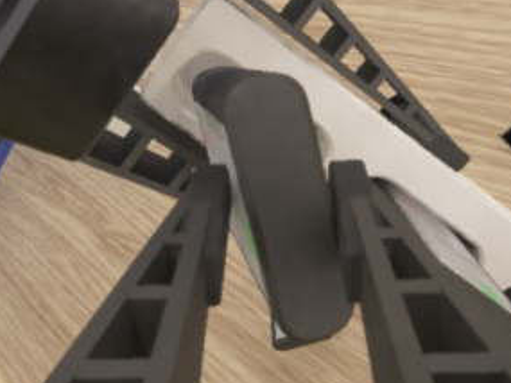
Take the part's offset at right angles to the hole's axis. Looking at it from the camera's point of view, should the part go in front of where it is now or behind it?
front

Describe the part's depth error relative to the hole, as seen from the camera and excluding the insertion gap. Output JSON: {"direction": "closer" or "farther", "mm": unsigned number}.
{"direction": "farther", "mm": 4}

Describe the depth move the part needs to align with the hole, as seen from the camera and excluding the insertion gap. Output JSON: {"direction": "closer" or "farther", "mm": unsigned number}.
{"direction": "closer", "mm": 4}

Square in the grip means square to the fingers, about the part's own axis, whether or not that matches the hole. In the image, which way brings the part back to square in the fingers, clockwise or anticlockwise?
clockwise

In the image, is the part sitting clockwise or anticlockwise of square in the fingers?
anticlockwise

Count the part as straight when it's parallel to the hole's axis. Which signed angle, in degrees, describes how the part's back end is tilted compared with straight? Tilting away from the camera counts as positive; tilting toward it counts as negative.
-9°

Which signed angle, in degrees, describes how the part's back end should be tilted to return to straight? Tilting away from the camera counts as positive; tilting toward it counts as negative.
+9°

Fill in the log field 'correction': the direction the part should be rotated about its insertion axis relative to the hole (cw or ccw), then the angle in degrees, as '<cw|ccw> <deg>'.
ccw 39

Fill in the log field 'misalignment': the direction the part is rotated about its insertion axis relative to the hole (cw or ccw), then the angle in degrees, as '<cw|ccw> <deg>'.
cw 39

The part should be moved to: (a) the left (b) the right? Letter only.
b

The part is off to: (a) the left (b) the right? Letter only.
a

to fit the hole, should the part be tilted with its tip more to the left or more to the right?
right

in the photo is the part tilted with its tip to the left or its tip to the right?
left

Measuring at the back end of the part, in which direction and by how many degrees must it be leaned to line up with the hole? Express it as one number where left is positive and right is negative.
+8°
